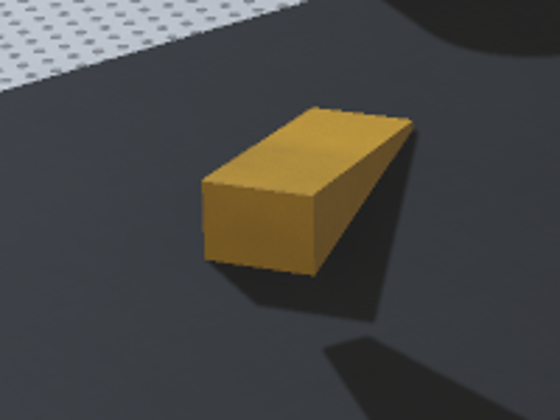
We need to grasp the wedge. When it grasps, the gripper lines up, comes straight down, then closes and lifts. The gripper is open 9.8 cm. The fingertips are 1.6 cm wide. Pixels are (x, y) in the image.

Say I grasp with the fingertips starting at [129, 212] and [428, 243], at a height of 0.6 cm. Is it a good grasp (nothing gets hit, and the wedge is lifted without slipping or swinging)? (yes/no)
yes
